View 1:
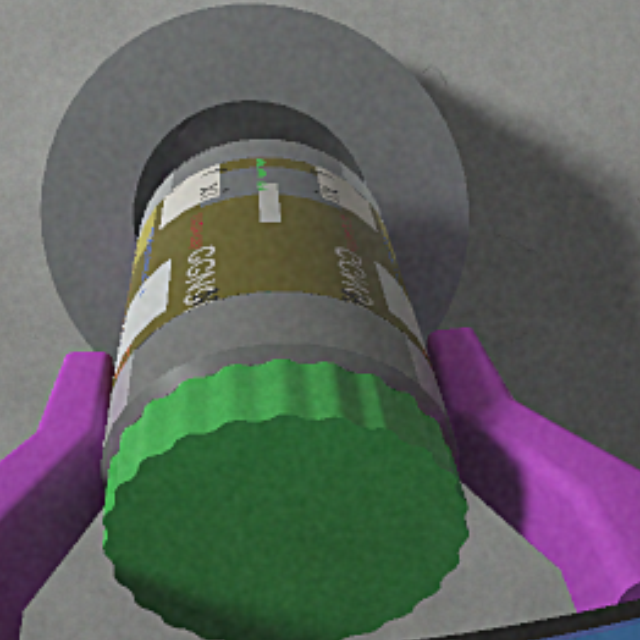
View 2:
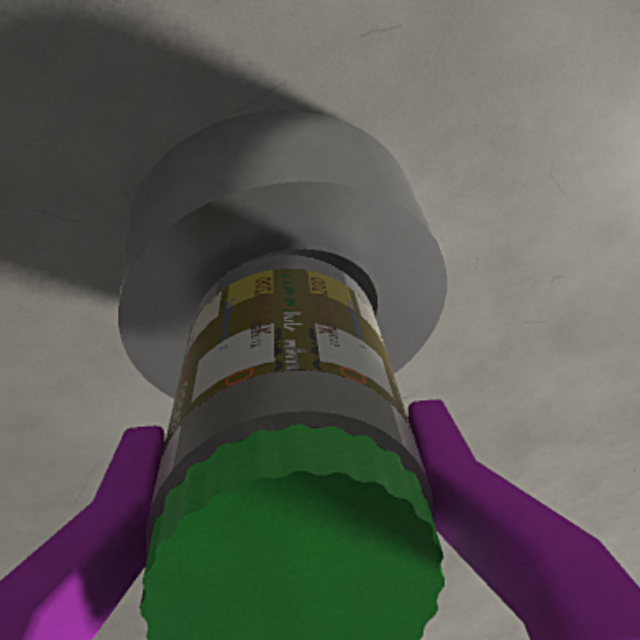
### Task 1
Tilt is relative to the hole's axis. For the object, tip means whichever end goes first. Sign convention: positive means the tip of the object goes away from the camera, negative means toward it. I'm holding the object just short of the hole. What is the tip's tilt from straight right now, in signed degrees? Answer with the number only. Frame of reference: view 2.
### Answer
18.5
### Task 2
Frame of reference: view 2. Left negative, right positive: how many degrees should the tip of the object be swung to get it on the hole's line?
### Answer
-2.8°
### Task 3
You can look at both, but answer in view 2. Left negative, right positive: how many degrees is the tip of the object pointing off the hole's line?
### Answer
2.8°
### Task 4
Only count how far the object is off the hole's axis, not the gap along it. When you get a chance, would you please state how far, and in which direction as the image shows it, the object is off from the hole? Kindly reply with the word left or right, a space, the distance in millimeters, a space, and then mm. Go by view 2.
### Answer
left 2.9 mm
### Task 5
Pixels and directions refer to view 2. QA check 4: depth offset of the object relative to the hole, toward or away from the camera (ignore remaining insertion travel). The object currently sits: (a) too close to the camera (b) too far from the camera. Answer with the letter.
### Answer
a
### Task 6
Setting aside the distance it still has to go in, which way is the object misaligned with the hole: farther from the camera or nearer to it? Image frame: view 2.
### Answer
Nearer
